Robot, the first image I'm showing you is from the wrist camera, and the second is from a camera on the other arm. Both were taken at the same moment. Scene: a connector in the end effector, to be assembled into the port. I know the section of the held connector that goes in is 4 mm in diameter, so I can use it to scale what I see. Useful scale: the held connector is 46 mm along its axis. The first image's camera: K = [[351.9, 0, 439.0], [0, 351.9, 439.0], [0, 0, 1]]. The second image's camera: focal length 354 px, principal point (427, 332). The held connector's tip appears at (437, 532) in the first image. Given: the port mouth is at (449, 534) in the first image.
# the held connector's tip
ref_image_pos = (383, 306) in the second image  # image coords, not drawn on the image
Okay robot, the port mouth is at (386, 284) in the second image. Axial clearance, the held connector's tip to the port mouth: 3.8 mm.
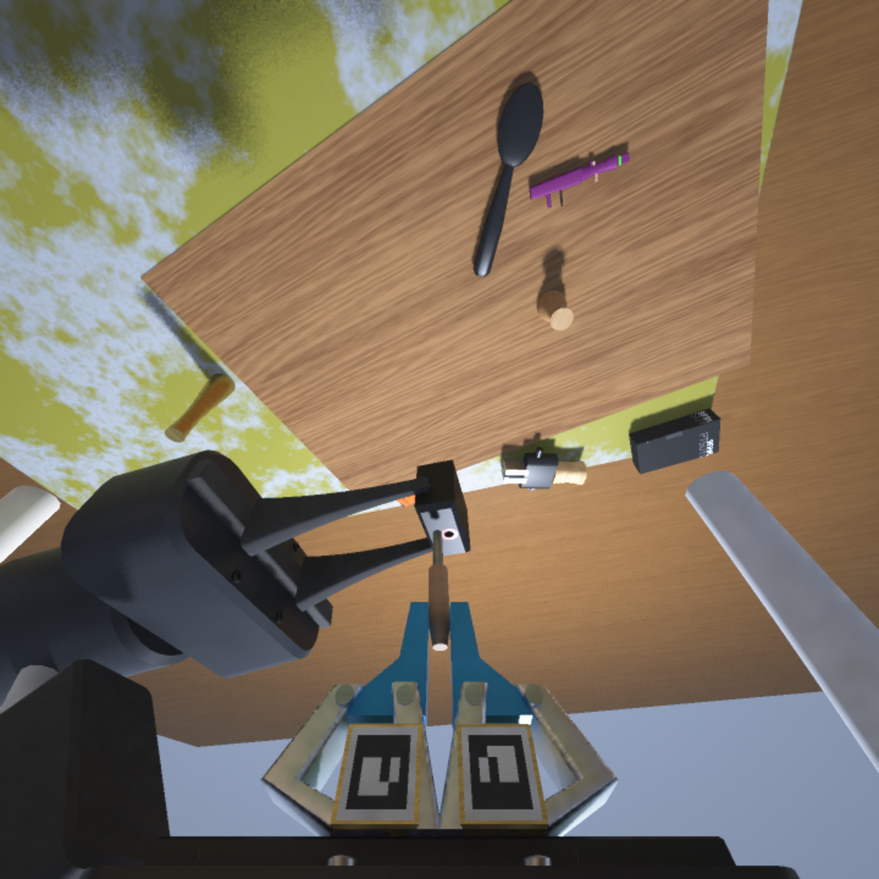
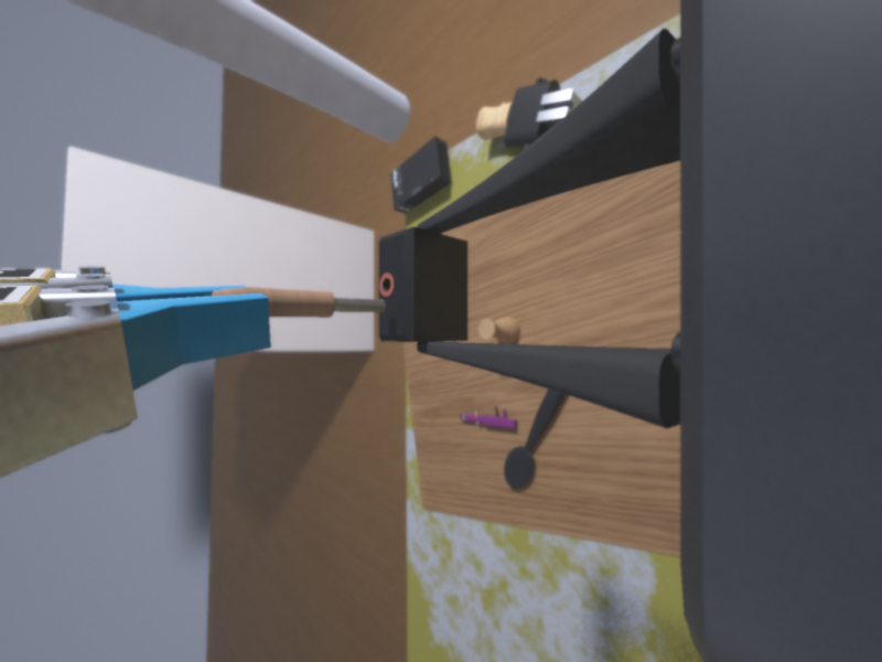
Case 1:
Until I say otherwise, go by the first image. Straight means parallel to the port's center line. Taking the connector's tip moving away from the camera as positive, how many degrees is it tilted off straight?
2°
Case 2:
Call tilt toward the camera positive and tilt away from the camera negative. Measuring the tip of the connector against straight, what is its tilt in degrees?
-2°
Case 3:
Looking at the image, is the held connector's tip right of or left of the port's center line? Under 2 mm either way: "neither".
left
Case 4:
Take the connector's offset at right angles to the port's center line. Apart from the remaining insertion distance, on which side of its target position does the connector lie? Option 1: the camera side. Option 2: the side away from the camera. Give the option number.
1
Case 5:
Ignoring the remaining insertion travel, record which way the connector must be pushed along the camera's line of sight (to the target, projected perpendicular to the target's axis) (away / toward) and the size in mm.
Away, 6 mm
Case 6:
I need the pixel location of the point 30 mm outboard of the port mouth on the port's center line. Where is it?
(450, 600)
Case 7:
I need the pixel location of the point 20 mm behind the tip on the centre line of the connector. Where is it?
(438, 574)
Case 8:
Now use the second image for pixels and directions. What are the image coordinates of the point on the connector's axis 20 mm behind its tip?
(322, 304)
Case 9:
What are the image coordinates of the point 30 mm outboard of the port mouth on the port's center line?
(295, 274)
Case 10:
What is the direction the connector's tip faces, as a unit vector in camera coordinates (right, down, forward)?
[0.75, -0.02, 0.66]
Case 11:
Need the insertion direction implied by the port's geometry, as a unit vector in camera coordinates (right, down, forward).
[0.73, 0.00, 0.68]
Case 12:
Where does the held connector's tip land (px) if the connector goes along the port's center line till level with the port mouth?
(393, 306)
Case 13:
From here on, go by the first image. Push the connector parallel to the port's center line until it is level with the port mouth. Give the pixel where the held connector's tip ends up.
(437, 524)
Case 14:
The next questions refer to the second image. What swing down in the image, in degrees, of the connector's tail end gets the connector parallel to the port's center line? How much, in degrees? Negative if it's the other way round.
-2
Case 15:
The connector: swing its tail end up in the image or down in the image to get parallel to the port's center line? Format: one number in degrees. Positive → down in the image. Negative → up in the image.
-2
